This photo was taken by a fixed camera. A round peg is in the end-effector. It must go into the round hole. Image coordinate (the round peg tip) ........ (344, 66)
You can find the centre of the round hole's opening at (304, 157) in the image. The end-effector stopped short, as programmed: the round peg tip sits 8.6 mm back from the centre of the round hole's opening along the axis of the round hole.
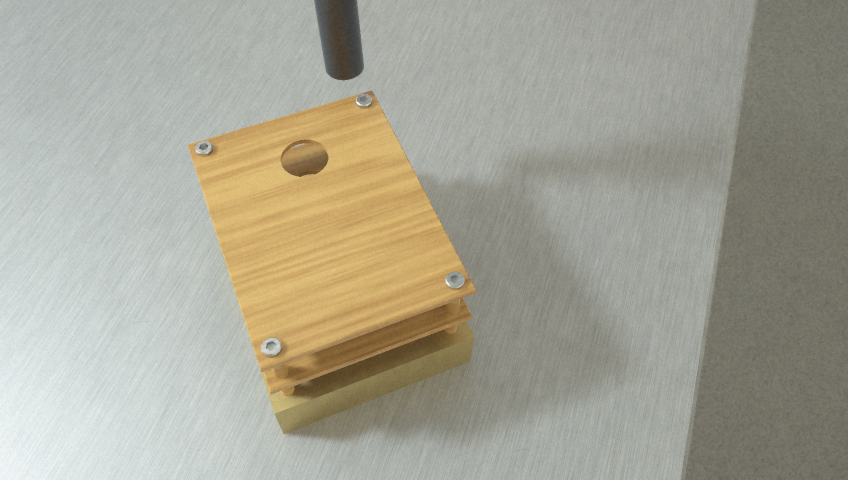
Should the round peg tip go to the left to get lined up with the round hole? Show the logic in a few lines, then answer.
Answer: Lower end at (344, 66), round hole at (304, 157)
Gap along the axis ≈ 8.6 mm
Pushed straight in, it lands at (346, 82)
Its miss has a component of 51.7 px to the right
Scale that way ≈ 2.59 px/mm
Offset = 51.7 / 2.59 = 20.0 mm
=> Yes
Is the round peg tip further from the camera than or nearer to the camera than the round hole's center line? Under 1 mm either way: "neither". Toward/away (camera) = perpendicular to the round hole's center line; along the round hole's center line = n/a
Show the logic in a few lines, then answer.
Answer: Lower end at (344, 66), round hole at (304, 157)
Gap along the axis ≈ 8.6 mm
Pushed straight in, it lands at (346, 82)
Its miss has a component of 70.2 px further from the camera
Scale that way ≈ 1.93 px/mm
Offset = 70.2 / 1.93 = 36.4 mm
=> Further
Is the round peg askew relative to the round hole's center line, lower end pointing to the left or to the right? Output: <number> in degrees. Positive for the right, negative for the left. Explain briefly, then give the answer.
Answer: Lower end at (344, 66)
20 mm back along its center line: (339, 26)
If it were straight, that would be at (340, 26)
The difference has a component of 1.4 px to the left
At about 2.7 px/mm, that's 1.4 / 2.7 = 0.5 mm
Its back end leans asin(0.5 / 20) = 1° that way, so its lower end points to the right
=> 1
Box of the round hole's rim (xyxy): [280, 139, 328, 176]
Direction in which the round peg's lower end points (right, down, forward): [0.01, 0.56, 0.83]
